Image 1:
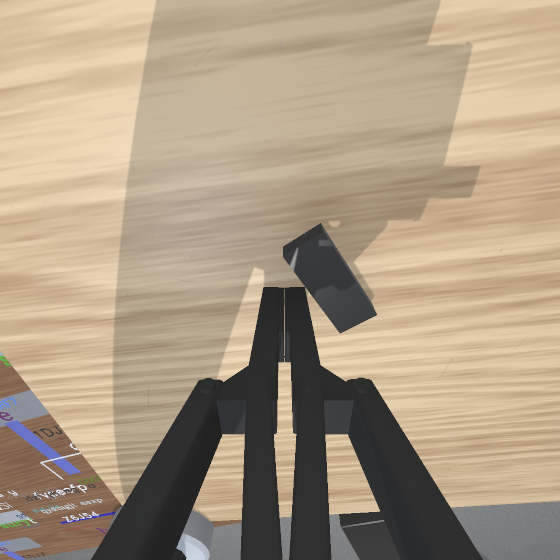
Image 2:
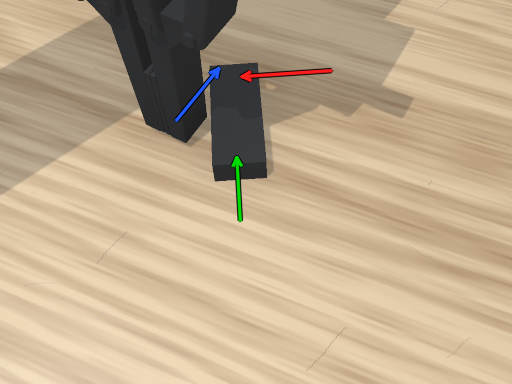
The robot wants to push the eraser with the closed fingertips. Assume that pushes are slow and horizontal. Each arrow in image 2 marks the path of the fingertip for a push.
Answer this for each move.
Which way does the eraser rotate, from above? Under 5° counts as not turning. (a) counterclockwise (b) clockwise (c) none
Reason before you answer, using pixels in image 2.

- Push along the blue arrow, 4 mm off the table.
Center of mass: (237, 119)
Path: (176, 120) to (218, 68)
Looking along the push, its line passes 22 mm left of the center of mass.
Pushing on the left turns it clockwise.
Answer: b
